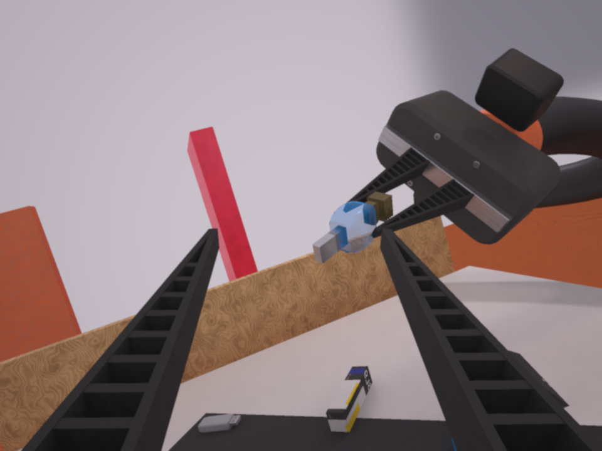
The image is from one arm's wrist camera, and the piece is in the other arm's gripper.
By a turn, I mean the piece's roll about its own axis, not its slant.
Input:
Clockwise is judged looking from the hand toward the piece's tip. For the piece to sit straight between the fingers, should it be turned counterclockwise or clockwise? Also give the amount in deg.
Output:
29° counterclockwise
